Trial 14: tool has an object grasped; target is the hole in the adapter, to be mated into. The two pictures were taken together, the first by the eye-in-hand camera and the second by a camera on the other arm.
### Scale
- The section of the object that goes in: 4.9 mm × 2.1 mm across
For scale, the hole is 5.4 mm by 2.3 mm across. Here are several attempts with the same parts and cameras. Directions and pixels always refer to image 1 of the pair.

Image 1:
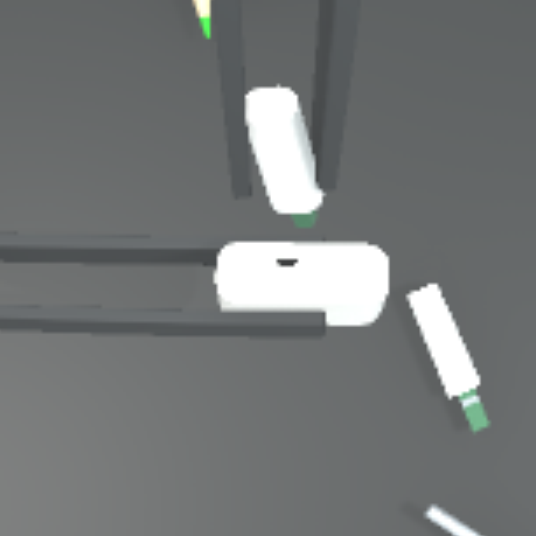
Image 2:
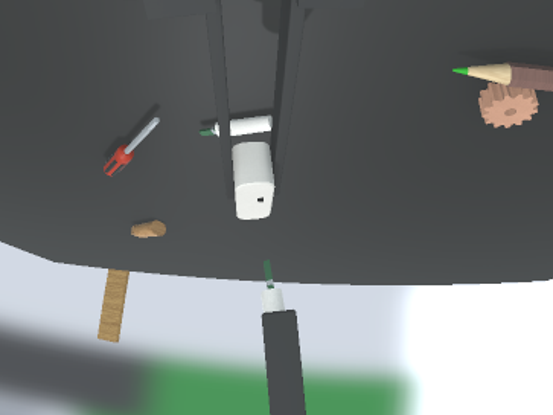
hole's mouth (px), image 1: (286, 262)
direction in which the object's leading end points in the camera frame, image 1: [0.17, 0.47, 0.86]

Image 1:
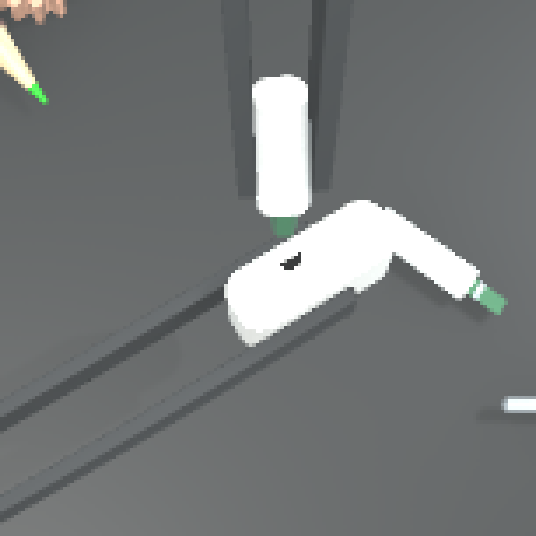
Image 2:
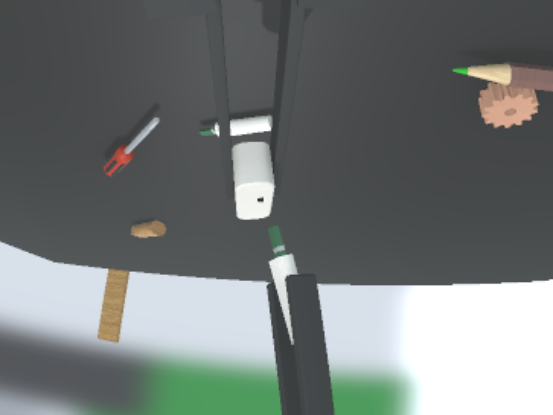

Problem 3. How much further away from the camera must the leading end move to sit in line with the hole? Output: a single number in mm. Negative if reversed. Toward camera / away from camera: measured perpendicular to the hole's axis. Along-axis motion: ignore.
-2
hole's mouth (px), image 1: (292, 263)
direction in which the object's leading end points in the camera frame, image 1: [0.04, 0.56, 0.83]

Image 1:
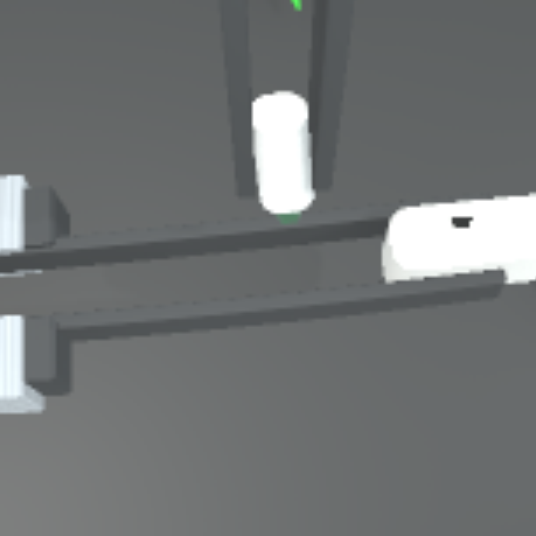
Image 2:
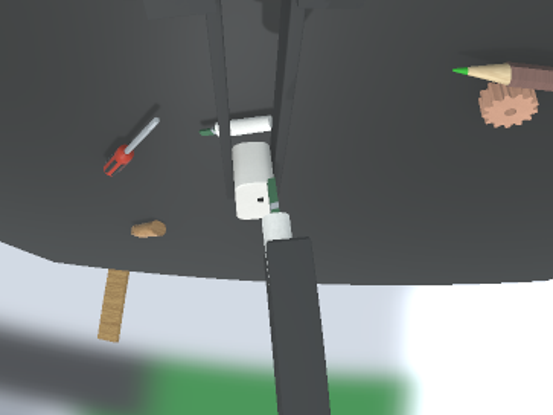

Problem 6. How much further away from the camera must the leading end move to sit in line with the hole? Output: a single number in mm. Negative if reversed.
12
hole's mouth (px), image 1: (461, 222)
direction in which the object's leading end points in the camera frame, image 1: [0.07, 0.43, 0.90]

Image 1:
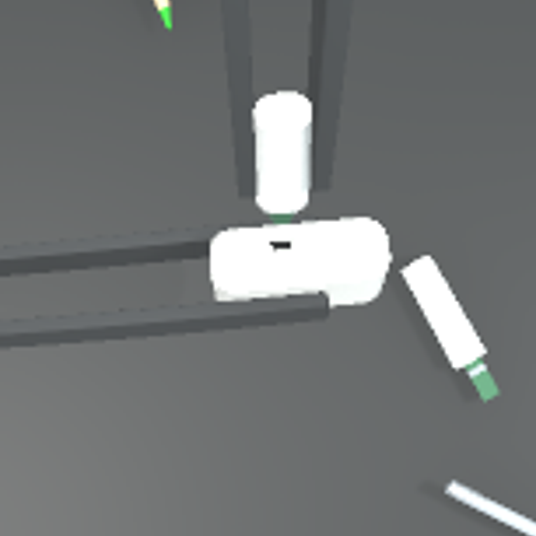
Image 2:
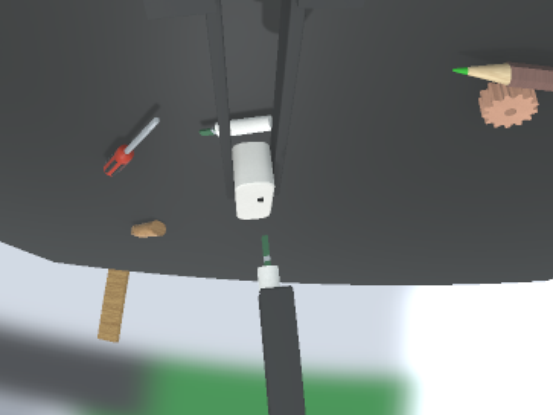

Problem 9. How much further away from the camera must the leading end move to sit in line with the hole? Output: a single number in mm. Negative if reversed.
0
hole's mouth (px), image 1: (281, 245)
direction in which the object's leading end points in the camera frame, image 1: [0.02, 0.43, 0.90]
